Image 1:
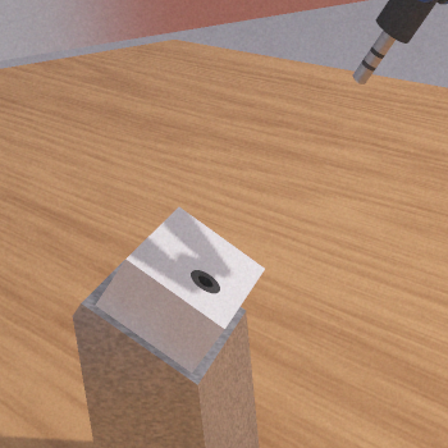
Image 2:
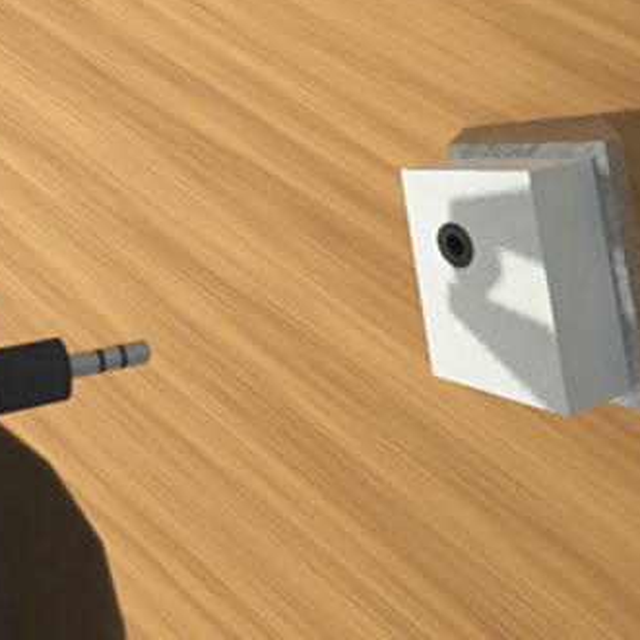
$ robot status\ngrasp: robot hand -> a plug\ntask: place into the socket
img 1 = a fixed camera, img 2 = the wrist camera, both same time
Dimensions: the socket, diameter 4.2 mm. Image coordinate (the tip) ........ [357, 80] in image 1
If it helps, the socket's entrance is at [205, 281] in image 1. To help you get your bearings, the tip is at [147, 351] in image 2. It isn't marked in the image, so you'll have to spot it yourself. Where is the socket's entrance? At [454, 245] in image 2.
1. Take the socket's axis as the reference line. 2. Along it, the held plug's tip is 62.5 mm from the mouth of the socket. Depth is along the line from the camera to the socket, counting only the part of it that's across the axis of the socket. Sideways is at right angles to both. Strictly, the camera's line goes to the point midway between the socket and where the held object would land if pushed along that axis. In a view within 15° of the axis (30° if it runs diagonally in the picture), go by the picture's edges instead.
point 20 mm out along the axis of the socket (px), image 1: [248, 221]
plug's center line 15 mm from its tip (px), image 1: [395, 27]
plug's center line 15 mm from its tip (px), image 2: [54, 369]
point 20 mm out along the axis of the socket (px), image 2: [368, 267]
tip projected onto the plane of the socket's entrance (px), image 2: [452, 268]
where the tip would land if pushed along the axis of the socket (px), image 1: [215, 278]

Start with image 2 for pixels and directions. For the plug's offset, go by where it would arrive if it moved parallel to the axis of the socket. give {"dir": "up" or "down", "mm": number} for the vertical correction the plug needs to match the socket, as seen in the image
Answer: {"dir": "up", "mm": 3.8}

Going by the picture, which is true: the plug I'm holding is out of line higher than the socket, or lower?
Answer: lower

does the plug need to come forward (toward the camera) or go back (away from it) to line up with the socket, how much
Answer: forward, 2.6 mm

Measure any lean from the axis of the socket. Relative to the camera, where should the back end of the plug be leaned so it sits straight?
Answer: Away from the camera

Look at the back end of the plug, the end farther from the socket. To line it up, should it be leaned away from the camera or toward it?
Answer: Away

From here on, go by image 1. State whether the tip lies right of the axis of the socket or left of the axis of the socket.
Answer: right
